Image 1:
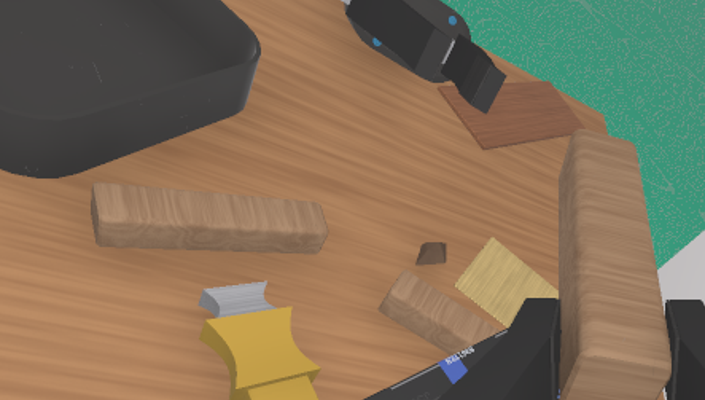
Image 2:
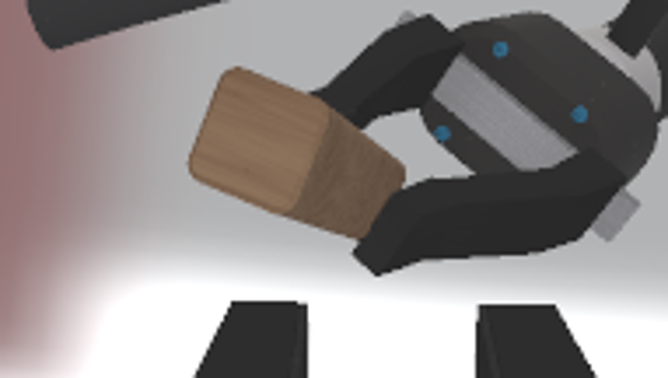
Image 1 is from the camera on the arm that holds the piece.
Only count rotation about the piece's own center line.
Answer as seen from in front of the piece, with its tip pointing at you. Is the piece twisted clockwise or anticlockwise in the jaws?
Anticlockwise
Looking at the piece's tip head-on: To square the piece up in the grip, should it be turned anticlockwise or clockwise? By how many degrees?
17.6° clockwise
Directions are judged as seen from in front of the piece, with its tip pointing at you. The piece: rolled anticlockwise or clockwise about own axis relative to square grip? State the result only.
Anticlockwise
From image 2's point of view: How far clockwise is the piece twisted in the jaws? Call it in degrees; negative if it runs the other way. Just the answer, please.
-17.6
